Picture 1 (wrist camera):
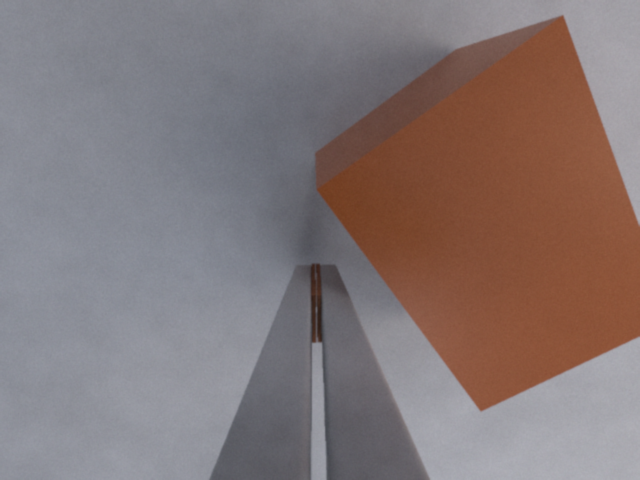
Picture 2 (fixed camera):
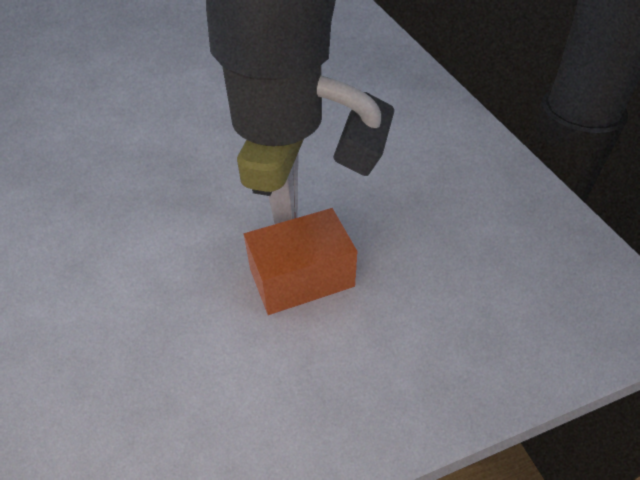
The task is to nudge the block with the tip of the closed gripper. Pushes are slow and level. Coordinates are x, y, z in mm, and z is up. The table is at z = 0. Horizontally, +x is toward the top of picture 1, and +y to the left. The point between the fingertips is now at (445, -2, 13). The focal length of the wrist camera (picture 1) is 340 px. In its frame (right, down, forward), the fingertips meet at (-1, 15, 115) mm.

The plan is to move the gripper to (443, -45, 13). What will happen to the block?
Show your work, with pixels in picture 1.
The push goes from (316, 285) to (440, 288).
In picture 1, it goes mostly right.
The center of mass is at (467, 224). Projected to the push's height, it's at (454, 213).
The push's line passes below the center of mass.
Pushing right, below the center of mass, turns it counterclockwise.
Answer: It slides, and turns counterclockwise by about 25° (seen from above).
